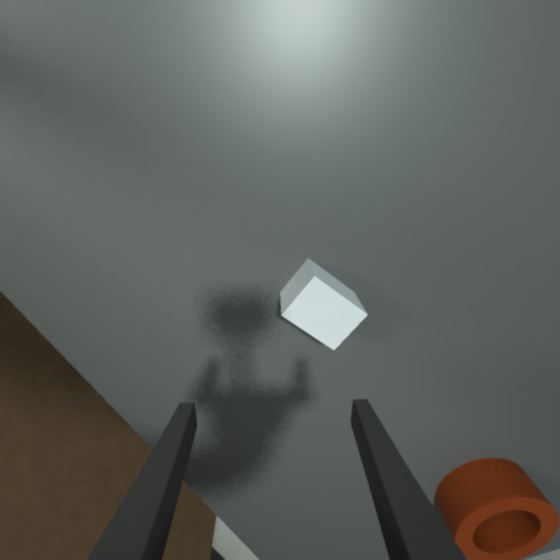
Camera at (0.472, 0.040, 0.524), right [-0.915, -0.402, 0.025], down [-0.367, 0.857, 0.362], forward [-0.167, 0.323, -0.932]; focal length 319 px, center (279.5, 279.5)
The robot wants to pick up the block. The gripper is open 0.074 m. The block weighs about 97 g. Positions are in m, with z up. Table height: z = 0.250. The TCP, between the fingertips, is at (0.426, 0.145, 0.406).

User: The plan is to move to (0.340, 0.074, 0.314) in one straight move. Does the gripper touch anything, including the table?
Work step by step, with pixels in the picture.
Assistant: Path of the gripper's tip: (274, 412) to (423, 281)
Height above the table: 0.156 m to 0.064 m
Nothing is in the way.
Answer: No

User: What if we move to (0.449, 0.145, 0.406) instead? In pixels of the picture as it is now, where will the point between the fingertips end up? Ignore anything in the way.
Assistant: (229, 397)

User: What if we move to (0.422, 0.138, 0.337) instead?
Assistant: (283, 330)

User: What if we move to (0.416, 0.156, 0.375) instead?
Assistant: (282, 392)

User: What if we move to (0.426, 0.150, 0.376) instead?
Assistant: (269, 381)
